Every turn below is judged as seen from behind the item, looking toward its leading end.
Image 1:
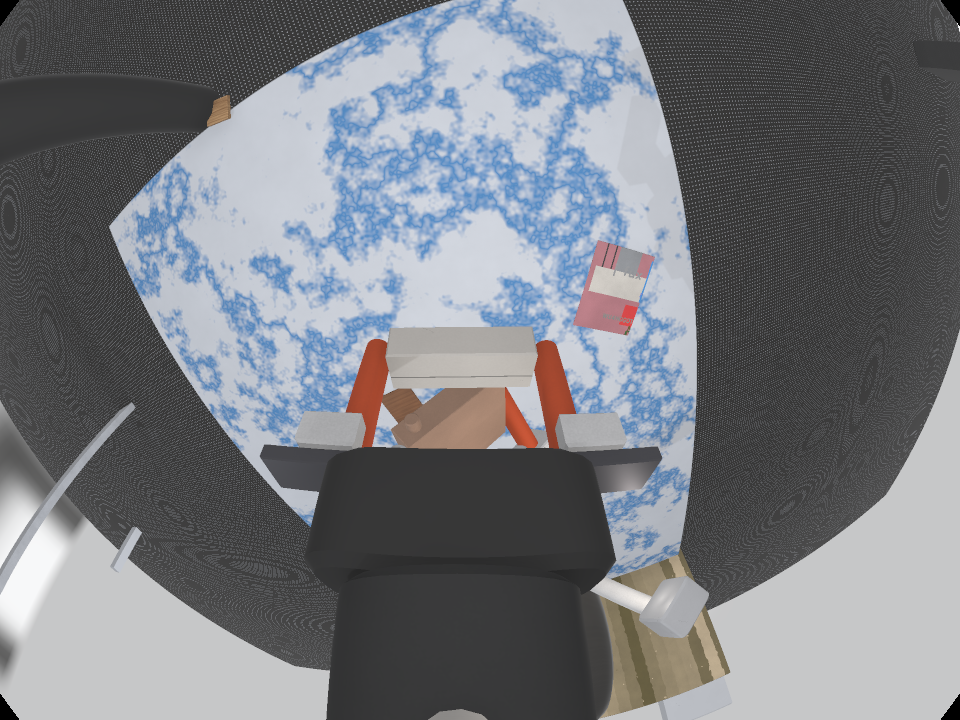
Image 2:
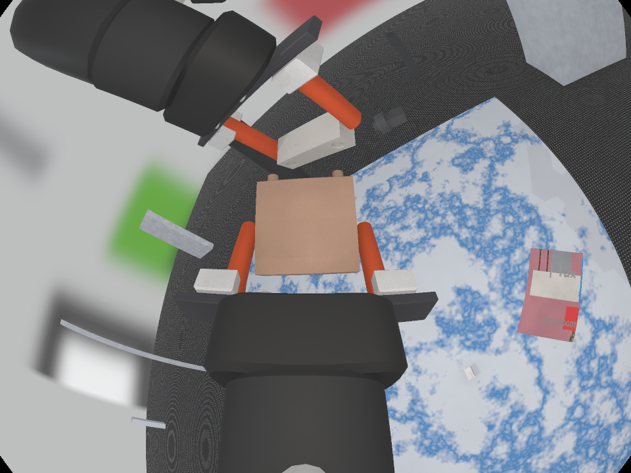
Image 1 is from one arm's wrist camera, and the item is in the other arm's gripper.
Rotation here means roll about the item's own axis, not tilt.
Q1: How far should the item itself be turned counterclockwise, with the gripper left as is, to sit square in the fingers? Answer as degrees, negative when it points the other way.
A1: -4.8
